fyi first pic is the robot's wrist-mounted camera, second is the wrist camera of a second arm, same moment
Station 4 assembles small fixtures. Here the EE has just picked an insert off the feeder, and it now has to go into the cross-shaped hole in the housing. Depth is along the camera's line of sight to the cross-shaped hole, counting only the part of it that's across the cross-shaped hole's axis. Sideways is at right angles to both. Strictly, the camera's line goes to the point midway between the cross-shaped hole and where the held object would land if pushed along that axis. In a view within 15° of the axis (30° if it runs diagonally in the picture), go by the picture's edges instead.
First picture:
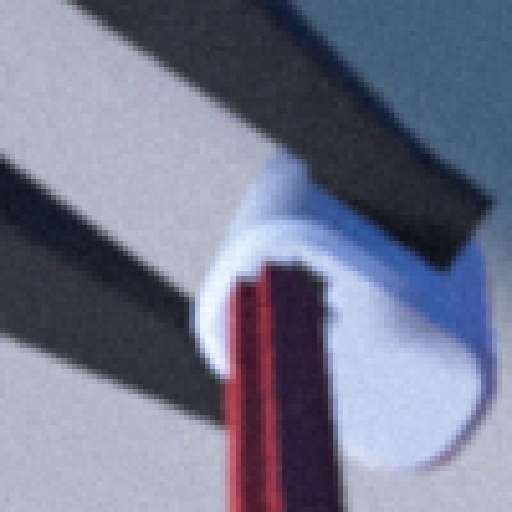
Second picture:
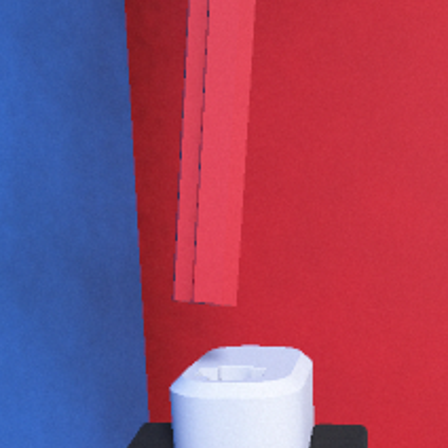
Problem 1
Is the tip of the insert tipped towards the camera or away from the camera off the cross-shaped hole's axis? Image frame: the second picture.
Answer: Towards
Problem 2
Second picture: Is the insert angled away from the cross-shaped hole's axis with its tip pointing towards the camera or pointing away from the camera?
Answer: Towards
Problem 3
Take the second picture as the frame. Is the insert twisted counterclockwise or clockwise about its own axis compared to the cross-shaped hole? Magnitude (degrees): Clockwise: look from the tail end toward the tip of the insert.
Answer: Counterclockwise, 18.3°
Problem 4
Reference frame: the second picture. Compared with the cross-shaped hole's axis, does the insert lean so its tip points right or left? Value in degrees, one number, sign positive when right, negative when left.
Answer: -6.4
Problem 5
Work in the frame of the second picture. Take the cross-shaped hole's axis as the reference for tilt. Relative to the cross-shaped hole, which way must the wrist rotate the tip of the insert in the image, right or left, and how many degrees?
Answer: Right, 6.4 degrees
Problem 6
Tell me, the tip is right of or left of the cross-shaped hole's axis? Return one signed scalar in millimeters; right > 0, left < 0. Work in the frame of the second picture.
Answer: -3.3
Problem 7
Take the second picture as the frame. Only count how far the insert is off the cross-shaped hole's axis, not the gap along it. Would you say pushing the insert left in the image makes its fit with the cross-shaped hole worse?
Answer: Yes
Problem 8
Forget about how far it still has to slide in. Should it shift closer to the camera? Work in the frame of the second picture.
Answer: No
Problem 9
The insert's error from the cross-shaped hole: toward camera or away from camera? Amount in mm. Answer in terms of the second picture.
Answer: Toward camera, 2.1 mm.
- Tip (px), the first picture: (274, 302)
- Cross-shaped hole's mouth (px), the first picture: (292, 309)
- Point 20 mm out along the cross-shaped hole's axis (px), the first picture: (276, 366)
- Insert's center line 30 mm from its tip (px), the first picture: (283, 449)
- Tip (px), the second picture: (204, 303)
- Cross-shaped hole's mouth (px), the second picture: (230, 372)
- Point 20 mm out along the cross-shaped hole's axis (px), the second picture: (223, 240)
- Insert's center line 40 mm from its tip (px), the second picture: (220, 18)
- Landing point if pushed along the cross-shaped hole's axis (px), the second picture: (208, 376)
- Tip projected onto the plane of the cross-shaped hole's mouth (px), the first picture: (283, 273)
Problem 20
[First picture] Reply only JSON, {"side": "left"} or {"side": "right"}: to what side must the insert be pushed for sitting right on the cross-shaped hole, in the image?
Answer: {"side": "right"}
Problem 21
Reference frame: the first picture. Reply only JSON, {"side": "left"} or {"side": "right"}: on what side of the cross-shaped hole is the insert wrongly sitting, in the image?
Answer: {"side": "left"}
